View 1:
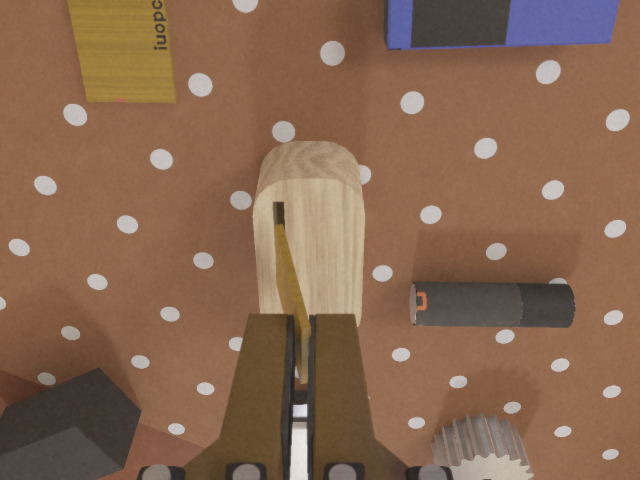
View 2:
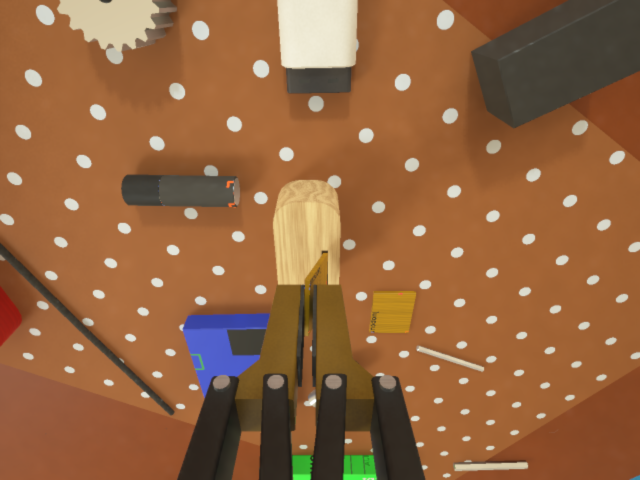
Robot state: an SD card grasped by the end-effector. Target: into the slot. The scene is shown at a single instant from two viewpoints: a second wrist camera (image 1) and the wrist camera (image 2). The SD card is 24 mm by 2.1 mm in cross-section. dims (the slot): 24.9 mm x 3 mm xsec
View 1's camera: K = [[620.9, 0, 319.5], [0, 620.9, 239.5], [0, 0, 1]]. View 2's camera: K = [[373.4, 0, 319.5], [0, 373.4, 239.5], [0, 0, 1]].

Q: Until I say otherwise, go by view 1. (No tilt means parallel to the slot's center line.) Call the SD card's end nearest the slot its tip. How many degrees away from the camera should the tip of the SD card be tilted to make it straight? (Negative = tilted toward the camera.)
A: 14°

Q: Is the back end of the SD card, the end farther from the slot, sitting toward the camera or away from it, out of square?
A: Away from it

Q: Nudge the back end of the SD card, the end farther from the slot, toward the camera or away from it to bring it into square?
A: Toward the camera

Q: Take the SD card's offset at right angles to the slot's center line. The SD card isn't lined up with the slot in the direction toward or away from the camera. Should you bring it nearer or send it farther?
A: Nearer

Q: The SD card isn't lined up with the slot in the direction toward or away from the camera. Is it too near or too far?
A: Too far

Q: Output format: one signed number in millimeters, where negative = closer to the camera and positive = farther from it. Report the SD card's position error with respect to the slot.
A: 1.0

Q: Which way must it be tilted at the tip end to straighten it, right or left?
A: right

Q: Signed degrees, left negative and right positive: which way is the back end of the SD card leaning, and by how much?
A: +15°
